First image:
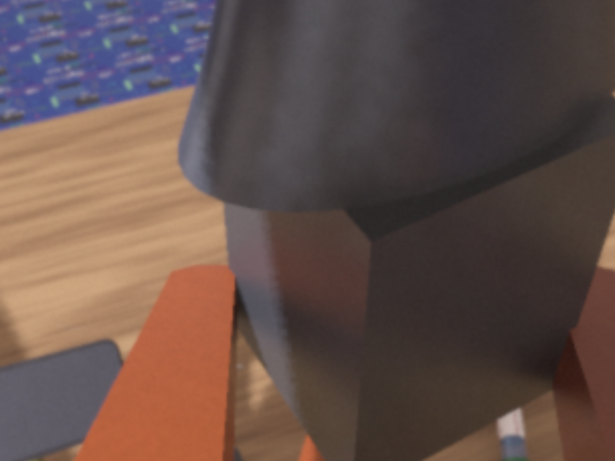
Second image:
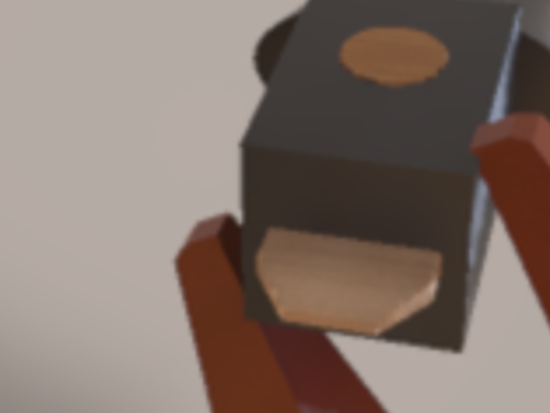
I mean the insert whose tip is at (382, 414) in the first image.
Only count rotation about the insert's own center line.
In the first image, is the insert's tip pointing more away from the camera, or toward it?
away
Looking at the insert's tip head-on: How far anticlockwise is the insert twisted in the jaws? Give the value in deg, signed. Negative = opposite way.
-29.9
